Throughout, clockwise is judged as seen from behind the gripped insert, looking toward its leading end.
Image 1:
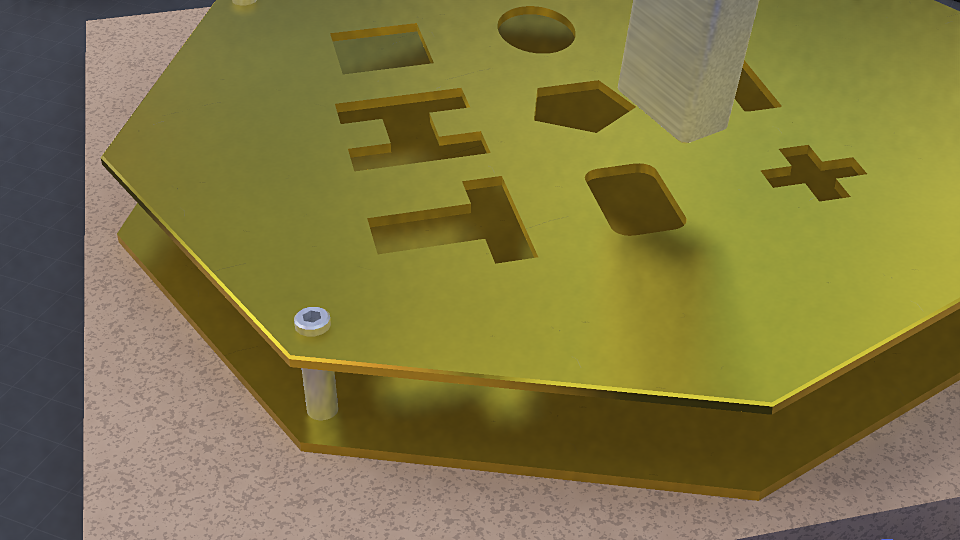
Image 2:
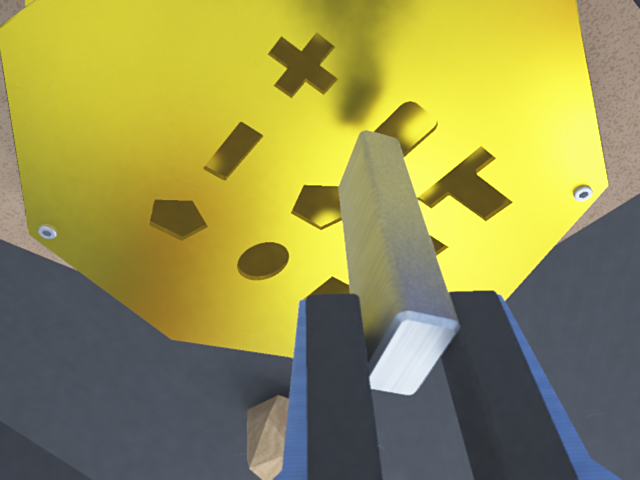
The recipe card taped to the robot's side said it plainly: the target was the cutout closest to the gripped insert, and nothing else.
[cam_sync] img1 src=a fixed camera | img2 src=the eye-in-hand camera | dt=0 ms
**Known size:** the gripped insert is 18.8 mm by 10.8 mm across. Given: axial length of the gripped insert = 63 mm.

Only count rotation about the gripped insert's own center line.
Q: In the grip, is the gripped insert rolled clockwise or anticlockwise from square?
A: Clockwise
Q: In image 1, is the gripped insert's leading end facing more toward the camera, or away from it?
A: Away
